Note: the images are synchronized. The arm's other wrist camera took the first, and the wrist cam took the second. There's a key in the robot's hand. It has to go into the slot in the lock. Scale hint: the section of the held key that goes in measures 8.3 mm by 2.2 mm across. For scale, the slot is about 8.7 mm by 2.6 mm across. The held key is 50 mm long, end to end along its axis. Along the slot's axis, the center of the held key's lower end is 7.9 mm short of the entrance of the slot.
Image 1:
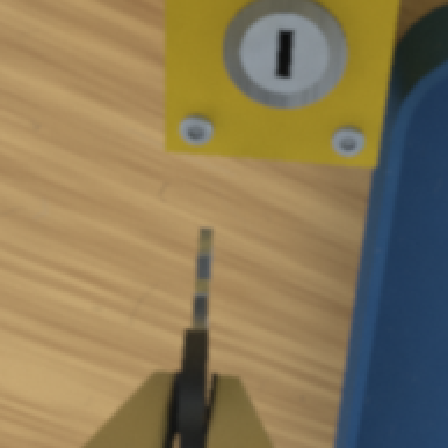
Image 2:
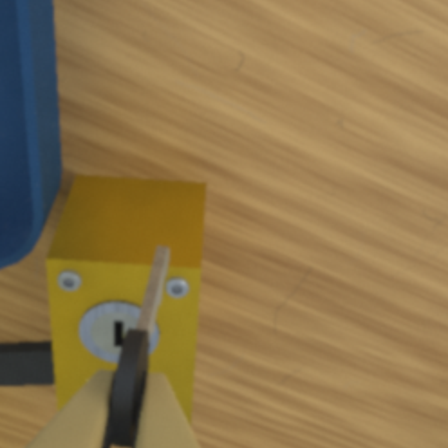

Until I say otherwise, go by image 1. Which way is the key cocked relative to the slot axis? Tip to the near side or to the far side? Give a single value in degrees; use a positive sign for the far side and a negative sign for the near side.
1

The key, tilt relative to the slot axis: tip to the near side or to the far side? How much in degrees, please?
Far side, 1°

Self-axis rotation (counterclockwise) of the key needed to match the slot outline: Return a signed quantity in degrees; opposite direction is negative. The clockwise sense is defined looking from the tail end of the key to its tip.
0

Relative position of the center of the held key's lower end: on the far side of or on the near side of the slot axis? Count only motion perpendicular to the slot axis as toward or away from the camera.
Far side

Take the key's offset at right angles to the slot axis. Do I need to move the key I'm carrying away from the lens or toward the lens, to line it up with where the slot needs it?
I need to move it toward the lens.
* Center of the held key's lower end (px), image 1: [206, 233]
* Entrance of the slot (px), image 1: [284, 54]
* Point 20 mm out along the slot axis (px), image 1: [279, 113]
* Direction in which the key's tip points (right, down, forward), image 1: [-0.03, -0.54, 0.84]
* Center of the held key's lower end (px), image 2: [164, 253]
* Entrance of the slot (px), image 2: [119, 333]
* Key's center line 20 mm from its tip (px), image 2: [149, 313]
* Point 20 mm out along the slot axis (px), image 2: [107, 392]
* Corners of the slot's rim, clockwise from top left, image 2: [113, 320], [124, 321], [124, 346], [114, 346]
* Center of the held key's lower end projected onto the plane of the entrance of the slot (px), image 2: [166, 233]
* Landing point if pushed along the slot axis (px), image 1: [211, 207]

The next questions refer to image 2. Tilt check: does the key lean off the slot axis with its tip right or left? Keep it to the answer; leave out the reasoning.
Right

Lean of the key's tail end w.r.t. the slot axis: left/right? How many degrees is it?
Left, 4°

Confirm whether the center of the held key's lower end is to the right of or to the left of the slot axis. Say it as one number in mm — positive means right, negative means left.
7.3
